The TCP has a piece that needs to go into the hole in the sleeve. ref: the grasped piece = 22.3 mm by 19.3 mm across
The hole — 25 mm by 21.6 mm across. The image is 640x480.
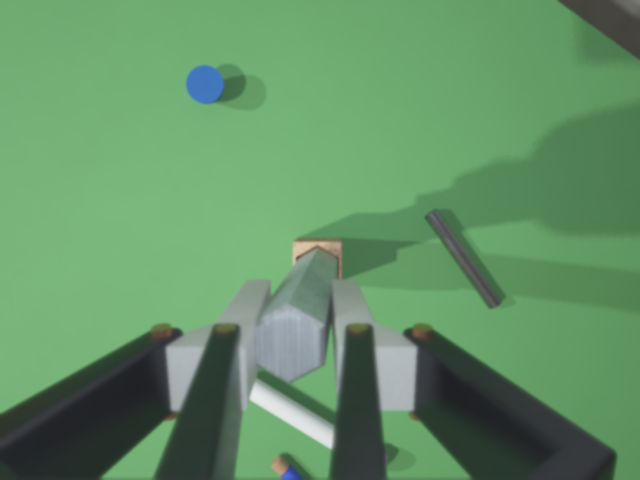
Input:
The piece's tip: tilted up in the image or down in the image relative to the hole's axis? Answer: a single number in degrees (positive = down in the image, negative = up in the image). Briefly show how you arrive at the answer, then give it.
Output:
Tip at [317, 270]
50 mm back along its center line: [307, 297]
If it were straight, that would be at [317, 286]
The difference has a component of 11.3 px down in the image
At about 2.67 px/mm, that's 11.3 / 2.67 = 4.2 mm
Its tail end leans asin(4.2 / 50) = 5° that way, so its tip points up in the image
So: -5
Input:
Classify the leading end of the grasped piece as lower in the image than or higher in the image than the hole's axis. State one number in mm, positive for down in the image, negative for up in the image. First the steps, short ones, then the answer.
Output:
Tip at [317, 270], hole at [317, 269]
Gap along the axis ≈ 2.3 mm
Pushed straight in, it lands at [318, 269]
Its miss has a component of 0.1 px up in the image
Scale that way ≈ 2.0 px/mm
Offset = 0.1 / 2.0 = 0.0 mm
So: 0.0
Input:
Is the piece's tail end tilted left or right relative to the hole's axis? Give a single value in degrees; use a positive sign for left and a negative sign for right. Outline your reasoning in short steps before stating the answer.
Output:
Tip at [317, 270]
50 mm back along its center line: [307, 297]
If it were straight, that would be at [317, 286]
The difference has a component of 10.3 px left
At about 2.69 px/mm, that's 10.3 / 2.69 = 3.8 mm
Its tail end leans asin(3.8 / 50) = 4° that way, so its tip points right
So: 4
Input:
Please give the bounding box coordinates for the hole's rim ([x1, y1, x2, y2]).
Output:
[295, 246, 339, 293]
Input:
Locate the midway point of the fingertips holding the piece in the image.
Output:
[301, 301]
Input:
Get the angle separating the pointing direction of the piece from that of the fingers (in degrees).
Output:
6°
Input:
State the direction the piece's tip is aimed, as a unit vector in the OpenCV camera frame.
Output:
[0.08, -0.13, 0.99]
